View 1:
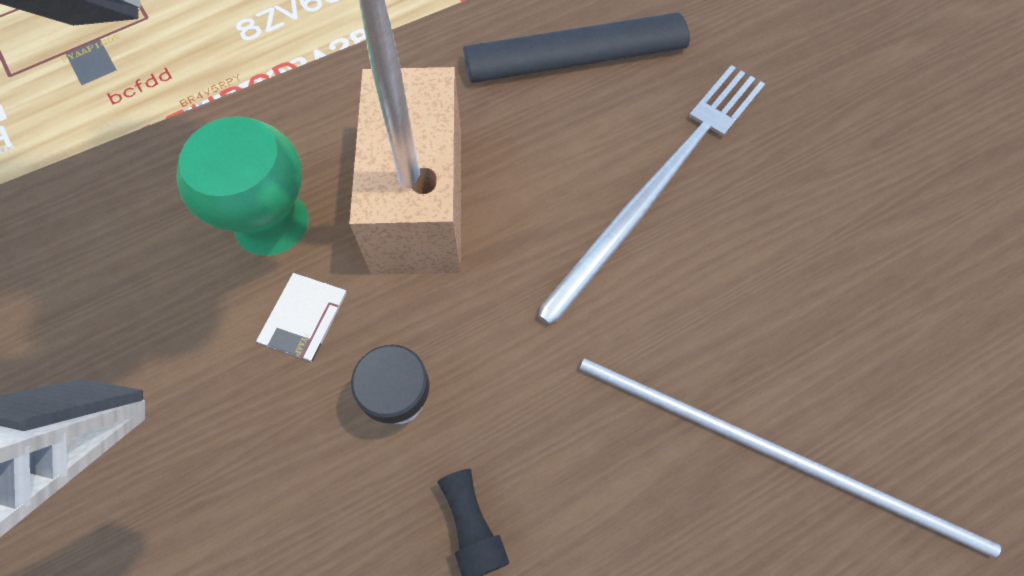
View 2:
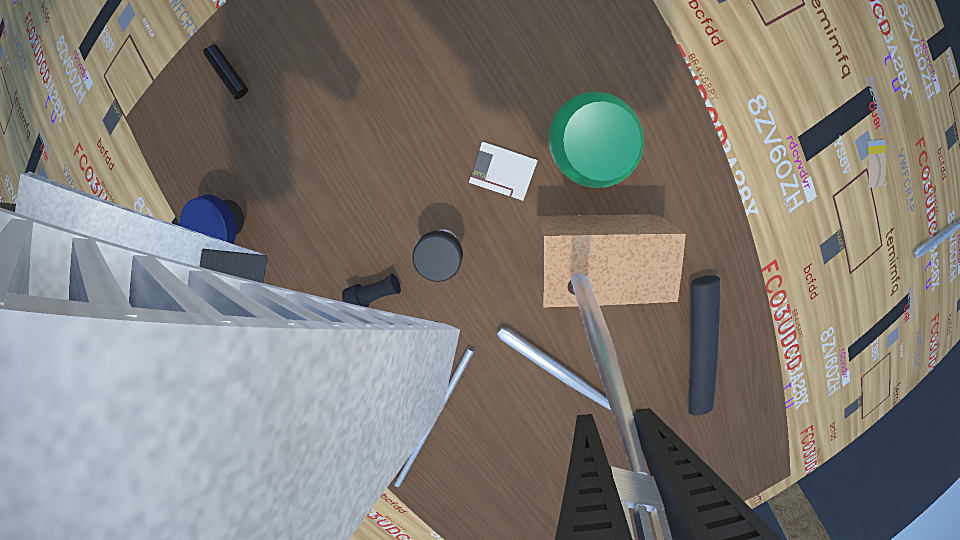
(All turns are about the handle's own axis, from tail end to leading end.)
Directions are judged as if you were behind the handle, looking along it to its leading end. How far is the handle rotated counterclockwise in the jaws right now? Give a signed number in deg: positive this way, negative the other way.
-25
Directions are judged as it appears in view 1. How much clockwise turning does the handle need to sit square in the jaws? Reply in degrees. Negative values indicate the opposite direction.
-25
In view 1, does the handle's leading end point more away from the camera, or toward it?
Away
